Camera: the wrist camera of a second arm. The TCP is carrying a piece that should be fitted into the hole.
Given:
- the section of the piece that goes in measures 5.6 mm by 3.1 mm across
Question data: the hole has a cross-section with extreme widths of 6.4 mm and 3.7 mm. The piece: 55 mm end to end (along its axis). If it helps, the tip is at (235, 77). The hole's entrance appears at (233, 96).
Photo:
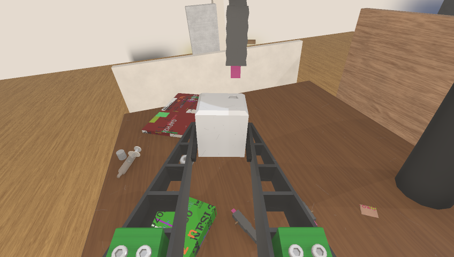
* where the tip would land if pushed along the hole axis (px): (234, 96)
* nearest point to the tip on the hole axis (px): (234, 78)
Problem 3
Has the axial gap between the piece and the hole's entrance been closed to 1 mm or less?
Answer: no
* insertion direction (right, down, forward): [-0.02, 0.81, 0.59]
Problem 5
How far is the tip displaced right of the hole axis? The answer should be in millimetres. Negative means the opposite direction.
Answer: 1
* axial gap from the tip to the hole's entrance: 12 mm
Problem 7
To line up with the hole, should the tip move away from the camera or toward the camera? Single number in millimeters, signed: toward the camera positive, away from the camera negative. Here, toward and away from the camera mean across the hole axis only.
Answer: 1
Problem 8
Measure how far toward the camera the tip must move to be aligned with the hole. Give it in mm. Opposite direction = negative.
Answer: 1
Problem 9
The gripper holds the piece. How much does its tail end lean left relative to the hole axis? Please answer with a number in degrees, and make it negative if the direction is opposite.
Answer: 1
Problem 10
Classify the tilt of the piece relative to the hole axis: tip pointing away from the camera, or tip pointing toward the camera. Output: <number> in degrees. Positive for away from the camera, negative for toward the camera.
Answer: -14
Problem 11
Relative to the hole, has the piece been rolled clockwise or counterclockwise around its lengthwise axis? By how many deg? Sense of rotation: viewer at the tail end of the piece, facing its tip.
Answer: Unclear from this view: probably between 11 deg clockwise and 38 deg counterclockwise. I'd look again from closer, or from another side.
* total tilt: 14 deg
